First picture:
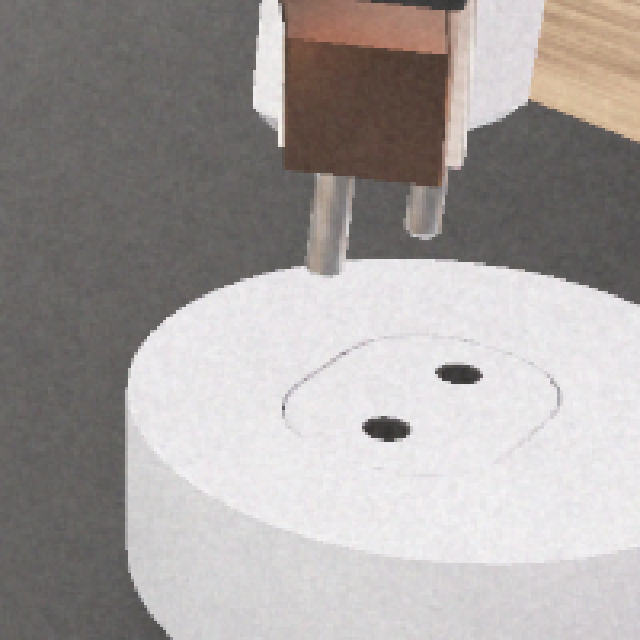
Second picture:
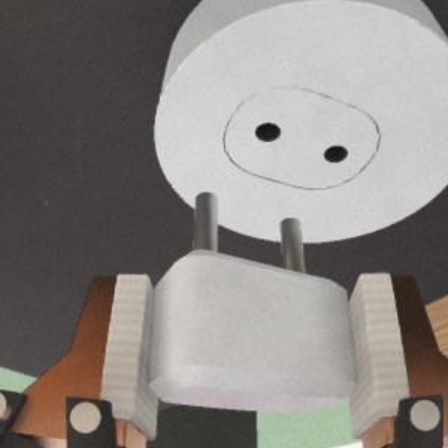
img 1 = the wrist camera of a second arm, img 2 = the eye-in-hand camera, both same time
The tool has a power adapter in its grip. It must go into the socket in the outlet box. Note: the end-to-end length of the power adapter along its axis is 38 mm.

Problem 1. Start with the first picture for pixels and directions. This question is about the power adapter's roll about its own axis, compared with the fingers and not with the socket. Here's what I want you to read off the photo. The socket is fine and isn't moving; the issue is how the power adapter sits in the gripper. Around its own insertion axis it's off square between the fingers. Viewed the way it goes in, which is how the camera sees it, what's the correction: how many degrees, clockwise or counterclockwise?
29 degrees counterclockwise
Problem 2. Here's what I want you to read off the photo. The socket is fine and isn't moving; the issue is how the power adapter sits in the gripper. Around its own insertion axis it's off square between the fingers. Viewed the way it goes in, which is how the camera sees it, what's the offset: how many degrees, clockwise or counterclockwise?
29 degrees clockwise
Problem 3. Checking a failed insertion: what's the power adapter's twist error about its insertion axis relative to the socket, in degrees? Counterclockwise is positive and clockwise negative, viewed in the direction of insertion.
-6°
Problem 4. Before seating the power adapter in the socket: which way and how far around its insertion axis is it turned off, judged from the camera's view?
clockwise 6°
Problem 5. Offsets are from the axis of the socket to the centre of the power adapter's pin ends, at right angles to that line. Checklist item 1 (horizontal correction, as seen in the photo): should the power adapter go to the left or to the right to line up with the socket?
Right
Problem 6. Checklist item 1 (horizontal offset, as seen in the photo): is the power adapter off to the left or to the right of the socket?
Left
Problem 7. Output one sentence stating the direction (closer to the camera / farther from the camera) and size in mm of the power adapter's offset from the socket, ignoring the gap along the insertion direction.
The power adapter is 12.6 mm closer to the camera.
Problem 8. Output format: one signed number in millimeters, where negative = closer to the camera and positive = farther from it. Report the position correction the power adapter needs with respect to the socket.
12.6
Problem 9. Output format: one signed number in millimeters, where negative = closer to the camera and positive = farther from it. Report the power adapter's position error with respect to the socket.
-12.6
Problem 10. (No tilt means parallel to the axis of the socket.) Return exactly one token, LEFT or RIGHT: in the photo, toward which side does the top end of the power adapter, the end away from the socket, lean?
RIGHT
